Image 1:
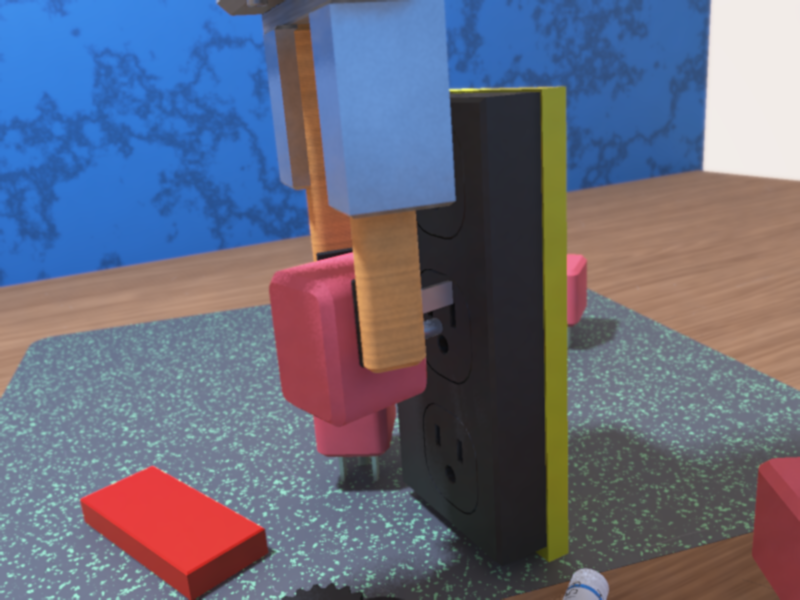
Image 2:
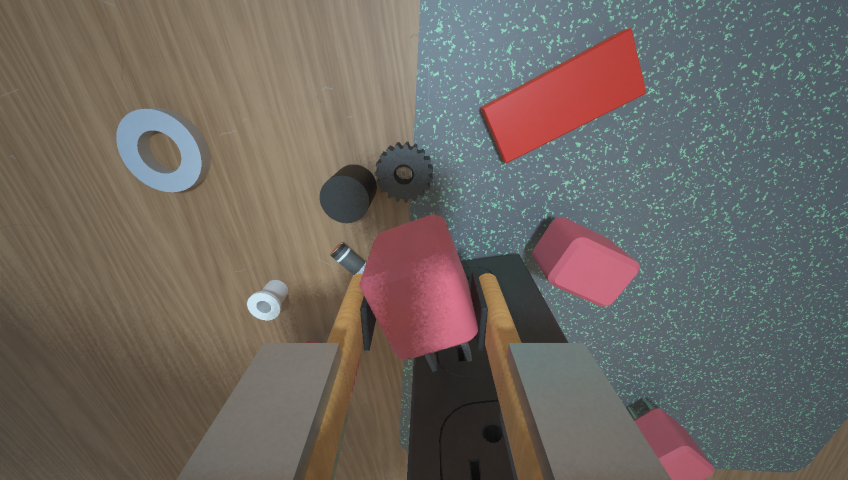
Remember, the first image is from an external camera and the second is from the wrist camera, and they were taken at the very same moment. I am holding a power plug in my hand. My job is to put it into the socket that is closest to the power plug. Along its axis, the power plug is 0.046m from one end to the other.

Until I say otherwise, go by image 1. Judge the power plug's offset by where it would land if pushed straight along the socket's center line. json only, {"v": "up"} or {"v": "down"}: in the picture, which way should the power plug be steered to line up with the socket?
{"v": "down"}
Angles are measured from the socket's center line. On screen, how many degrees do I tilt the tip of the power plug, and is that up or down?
4°, down
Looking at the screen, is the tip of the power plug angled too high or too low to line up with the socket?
Too high
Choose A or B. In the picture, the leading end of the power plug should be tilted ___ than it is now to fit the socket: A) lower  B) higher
A
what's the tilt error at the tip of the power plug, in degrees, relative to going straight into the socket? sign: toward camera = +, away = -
-10°
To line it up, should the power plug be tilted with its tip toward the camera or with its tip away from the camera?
Tilt it 10° with its tip toward the camera.
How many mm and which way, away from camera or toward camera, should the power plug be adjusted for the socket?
12.7 mm away from the camera.
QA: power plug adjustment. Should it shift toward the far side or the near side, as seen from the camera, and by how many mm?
Far side, 12.7 mm
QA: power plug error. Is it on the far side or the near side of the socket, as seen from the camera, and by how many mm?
Near side, 12.7 mm
